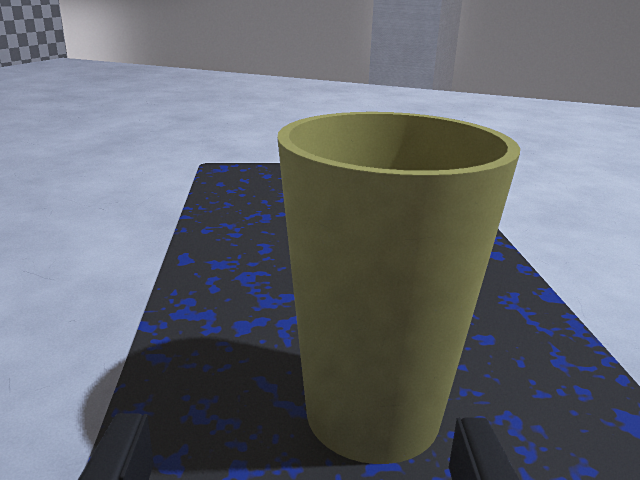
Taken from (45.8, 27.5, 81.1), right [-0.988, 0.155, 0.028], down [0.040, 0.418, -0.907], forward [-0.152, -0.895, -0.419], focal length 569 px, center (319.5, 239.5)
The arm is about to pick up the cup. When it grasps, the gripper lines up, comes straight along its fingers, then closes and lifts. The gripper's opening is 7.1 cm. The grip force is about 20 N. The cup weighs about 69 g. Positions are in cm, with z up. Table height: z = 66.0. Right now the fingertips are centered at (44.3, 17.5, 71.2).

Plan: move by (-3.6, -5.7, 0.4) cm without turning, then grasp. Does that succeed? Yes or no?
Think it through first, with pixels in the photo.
Open fingertips: (282, 293) and (495, 296)
Their height above the table: 5.6 cm
Way in: clear.
The fingers overlap it by 2.5 cm from their tips.
Width at the pads: 6.1 cm
Once gripped, the pads press on it about 10° from head-on.
Weight: about 69 g
Center of mass: (382, 295)
The pads can hold that.
Answer: Yes

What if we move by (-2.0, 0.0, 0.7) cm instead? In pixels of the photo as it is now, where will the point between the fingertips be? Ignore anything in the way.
(387, 411)

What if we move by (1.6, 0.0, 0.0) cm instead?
(233, 447)
